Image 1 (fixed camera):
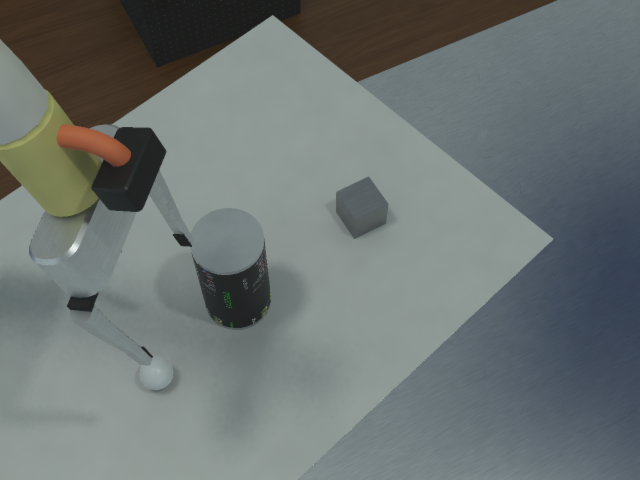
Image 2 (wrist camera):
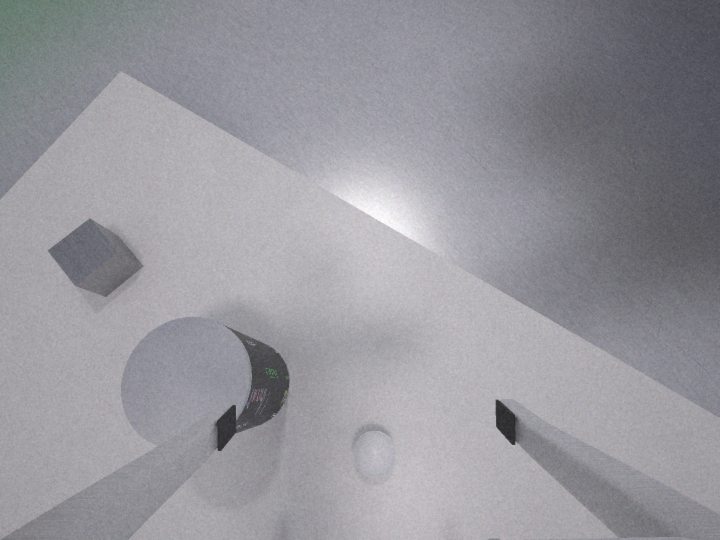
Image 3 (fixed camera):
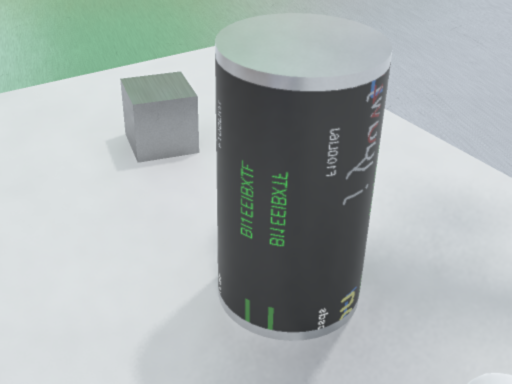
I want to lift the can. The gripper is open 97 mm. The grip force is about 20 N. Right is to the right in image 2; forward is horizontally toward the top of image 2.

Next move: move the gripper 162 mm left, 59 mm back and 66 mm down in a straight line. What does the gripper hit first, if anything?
Nothing
